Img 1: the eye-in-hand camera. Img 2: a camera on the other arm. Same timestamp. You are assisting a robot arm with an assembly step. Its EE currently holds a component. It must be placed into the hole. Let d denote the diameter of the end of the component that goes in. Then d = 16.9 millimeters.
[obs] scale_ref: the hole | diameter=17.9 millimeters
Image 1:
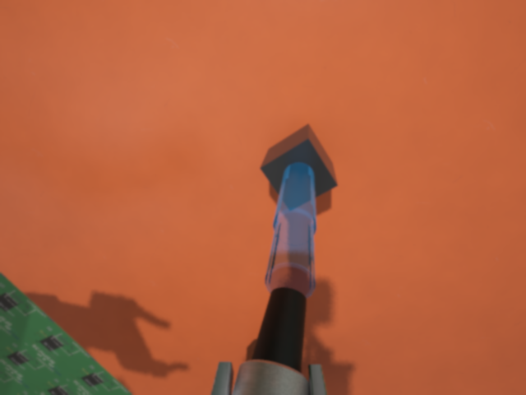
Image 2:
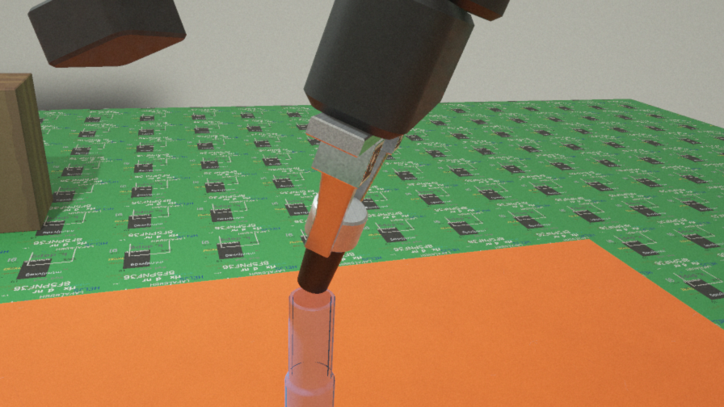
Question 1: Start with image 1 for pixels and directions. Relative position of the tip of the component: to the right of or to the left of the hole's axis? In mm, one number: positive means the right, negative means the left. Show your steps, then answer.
Tip at (288, 297), hole at (289, 283)
Gap along the axis ≈ 8.0 mm
Pushed straight in, it lands at (289, 283)
Its miss has a component of 0.1 px to the left
Scale that way ≈ 2.37 px/mm
Offset = 0.1 / 2.37 = 0.0 mm
=> 0.0
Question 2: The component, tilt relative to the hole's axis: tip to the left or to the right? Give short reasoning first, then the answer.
Tip at (288, 297)
30 mm back along its center line: (272, 380)
If it were straight, that would be at (282, 367)
The difference has a component of 8.8 px to the left
At about 3.16 px/mm, that's 8.8 / 3.16 = 2.8 mm
Its rear end leans asin(2.8 / 30) = 5° that way, so its tip points to the right
=> right
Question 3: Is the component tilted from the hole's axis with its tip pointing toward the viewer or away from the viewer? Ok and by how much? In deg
18 degrees toward
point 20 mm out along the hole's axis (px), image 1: (286, 321)
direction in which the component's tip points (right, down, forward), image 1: [0.23, -0.66, 0.72]
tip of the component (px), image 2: (312, 282)
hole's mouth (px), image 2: (312, 297)
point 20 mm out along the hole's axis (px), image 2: (313, 258)
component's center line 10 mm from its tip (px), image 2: (318, 266)
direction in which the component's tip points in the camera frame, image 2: [-0.32, 0.79, 0.52]
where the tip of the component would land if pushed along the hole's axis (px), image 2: (312, 297)
